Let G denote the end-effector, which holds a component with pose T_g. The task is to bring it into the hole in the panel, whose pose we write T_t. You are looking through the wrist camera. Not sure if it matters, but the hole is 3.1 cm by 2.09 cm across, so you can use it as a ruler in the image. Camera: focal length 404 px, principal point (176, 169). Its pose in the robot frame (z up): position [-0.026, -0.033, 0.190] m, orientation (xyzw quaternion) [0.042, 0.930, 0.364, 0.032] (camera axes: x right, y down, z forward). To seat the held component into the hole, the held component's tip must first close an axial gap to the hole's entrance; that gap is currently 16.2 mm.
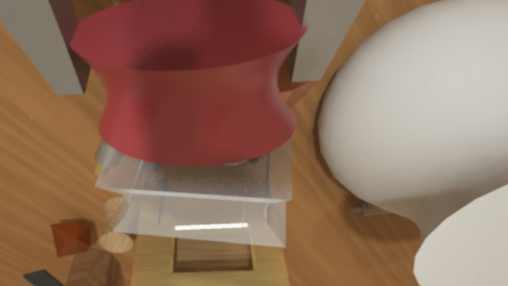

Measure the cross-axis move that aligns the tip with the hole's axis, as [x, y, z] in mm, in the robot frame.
[-2.0, 0.0, 1.2]

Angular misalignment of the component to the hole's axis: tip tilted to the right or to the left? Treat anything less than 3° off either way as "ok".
ok

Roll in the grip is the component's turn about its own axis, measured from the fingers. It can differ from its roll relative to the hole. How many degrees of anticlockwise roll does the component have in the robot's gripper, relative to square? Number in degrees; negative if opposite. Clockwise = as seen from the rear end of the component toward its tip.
-9

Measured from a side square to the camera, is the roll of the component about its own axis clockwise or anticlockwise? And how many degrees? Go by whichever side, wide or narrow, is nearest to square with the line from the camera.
clockwise, 13°

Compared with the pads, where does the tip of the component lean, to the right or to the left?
right

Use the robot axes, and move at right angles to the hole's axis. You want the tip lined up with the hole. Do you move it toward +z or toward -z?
+z

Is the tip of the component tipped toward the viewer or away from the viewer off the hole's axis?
away

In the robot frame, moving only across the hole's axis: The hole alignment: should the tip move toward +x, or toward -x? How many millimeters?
-x, 2.0 mm

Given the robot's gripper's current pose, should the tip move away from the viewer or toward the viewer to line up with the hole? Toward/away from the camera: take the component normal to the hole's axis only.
toward

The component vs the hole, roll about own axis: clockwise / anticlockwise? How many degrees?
clockwise, 9°

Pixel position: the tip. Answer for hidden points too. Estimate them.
(204, 218)

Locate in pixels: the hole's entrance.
(211, 247)

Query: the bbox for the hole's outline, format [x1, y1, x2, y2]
[172, 225, 253, 270]

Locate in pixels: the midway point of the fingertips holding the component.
(185, 75)

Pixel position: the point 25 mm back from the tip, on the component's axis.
(199, 173)

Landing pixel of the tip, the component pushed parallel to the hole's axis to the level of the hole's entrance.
(206, 244)

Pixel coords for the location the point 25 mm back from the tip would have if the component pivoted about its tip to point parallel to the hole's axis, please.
(200, 170)

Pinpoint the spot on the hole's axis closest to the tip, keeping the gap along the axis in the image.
(210, 221)

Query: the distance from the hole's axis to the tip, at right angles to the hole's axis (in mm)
2.4 mm
